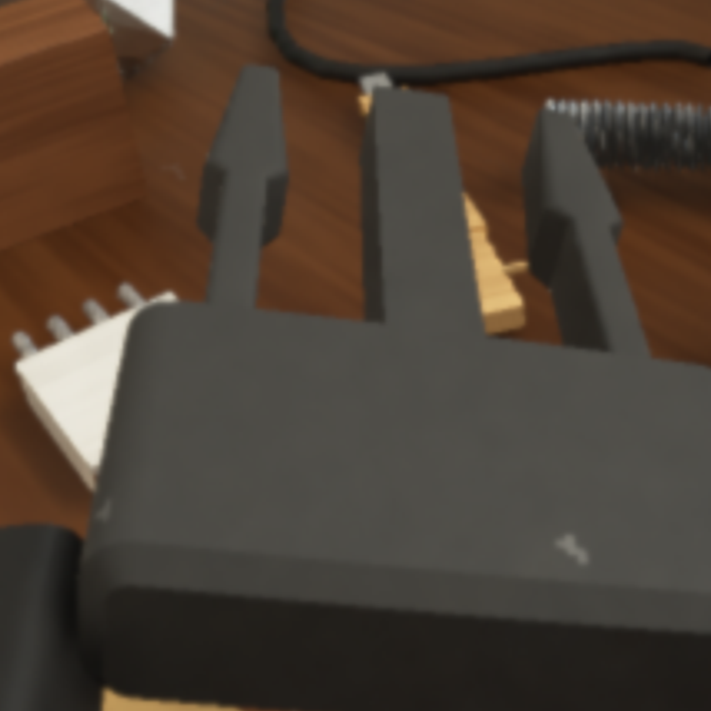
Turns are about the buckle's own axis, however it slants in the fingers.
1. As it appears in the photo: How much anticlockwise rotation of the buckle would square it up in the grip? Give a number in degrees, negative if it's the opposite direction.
15
